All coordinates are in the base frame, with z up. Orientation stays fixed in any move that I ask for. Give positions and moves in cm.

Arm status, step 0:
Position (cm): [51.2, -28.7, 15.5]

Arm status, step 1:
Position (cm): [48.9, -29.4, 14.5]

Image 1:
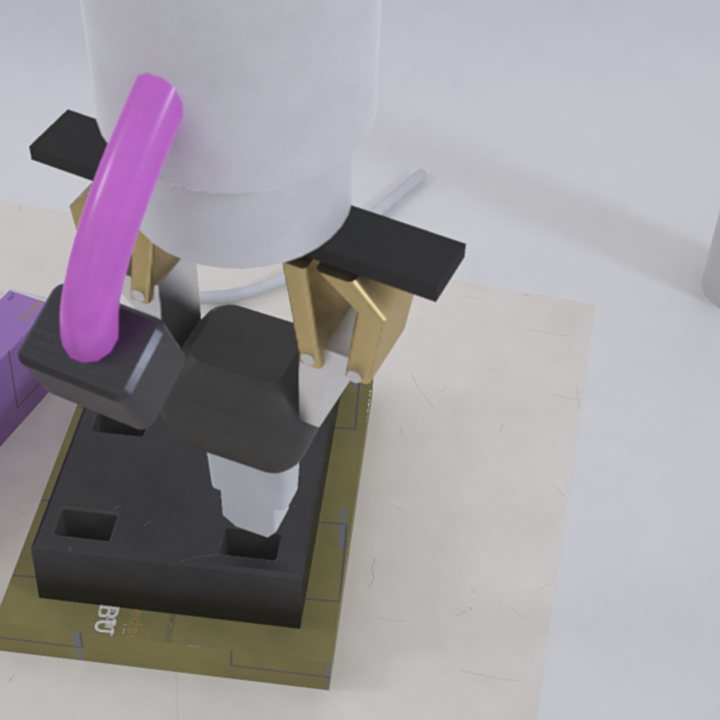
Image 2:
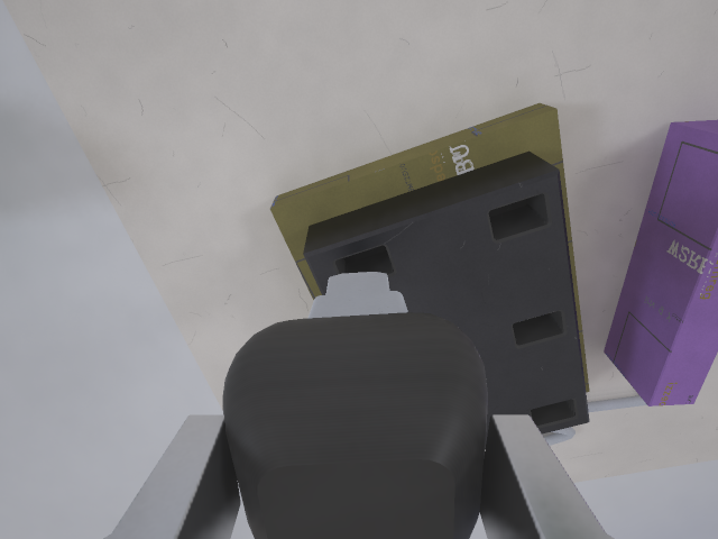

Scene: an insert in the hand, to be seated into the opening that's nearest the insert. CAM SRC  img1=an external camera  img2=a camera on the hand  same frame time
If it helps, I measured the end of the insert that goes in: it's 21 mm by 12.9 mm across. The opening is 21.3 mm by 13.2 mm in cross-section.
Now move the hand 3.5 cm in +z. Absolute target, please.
[48.9, -29.4, 18.0]
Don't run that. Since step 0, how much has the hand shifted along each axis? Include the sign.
[-2.3, -0.7, -1.0]
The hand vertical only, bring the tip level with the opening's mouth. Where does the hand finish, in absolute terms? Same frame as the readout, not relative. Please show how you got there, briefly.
Now at [48.9, -29.4, 14.5]
Move by [0.0, 0.0, -1.3]
x: 48.9 + 0.0 = 48.9
y: -29.4 + 0.0 = -29.4
z: 14.5 - 1.3 = 13.2
=> [48.9, -29.4, 13.2]
